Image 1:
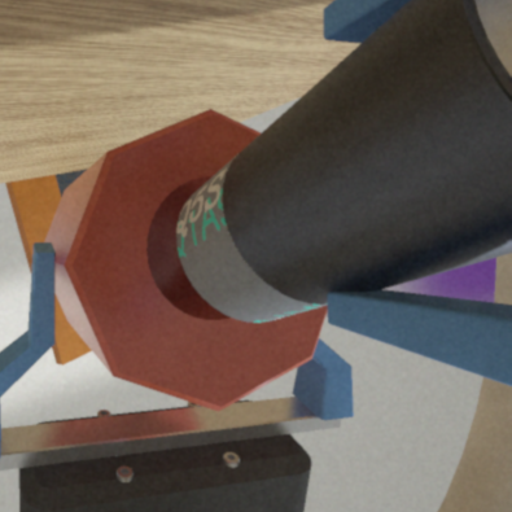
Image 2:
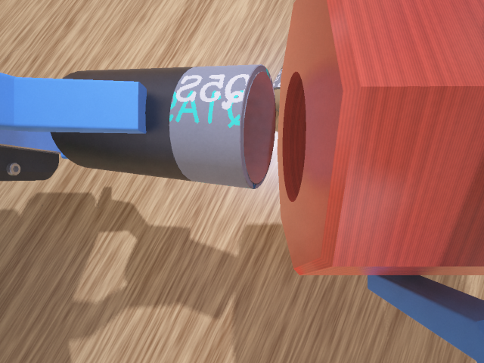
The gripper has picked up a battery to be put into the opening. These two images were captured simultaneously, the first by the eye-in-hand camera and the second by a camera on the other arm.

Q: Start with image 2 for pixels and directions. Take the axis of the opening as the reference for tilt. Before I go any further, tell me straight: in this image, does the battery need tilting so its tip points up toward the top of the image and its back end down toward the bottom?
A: Yes

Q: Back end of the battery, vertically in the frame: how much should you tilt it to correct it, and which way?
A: 3°, down

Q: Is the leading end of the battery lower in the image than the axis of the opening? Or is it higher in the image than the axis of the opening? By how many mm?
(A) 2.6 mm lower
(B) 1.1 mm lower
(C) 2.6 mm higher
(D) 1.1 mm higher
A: C

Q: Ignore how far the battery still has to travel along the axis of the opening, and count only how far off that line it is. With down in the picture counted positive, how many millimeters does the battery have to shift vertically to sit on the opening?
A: 2.6 mm

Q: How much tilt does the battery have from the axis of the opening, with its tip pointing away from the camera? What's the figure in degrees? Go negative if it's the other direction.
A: -20

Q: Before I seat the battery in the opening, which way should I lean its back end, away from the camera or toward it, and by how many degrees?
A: Toward the camera, by 20 degrees.
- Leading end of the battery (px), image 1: (243, 248)
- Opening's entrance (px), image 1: (215, 247)
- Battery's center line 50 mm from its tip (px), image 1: (475, 119)
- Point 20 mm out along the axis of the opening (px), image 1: (262, 248)
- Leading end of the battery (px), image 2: (262, 129)
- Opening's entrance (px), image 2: (291, 139)
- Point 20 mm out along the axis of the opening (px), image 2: (218, 139)
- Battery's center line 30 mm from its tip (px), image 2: (169, 125)
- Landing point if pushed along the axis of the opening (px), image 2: (291, 129)
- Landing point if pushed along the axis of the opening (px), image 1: (225, 248)

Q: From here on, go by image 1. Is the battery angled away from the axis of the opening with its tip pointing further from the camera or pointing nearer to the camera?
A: Nearer

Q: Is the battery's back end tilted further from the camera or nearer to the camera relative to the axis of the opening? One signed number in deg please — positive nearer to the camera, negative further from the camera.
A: -6
